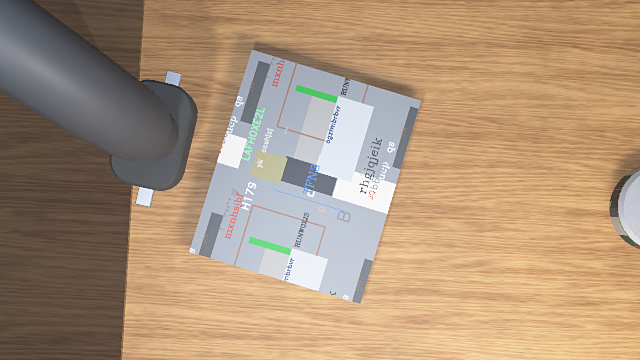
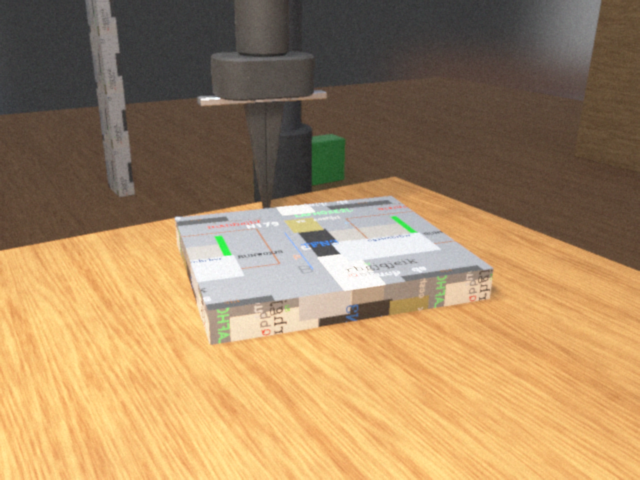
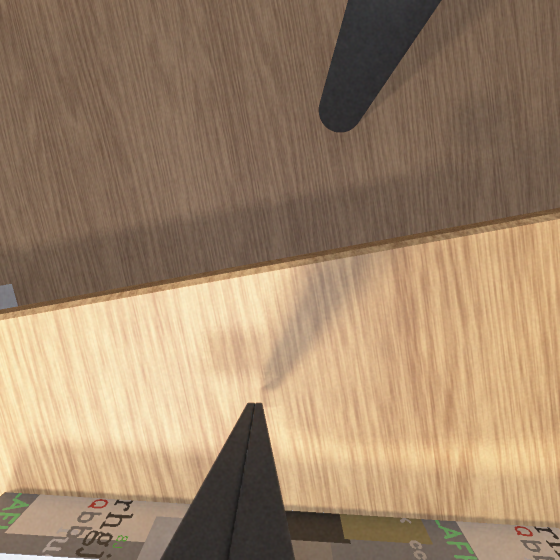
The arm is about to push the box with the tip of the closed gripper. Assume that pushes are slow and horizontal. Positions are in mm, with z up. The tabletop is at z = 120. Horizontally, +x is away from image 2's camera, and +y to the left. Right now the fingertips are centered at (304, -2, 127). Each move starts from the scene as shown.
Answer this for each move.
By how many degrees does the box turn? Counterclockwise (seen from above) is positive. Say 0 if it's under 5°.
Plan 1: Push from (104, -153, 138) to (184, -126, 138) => 19
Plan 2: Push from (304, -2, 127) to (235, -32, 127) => 0
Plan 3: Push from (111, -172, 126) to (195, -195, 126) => 19
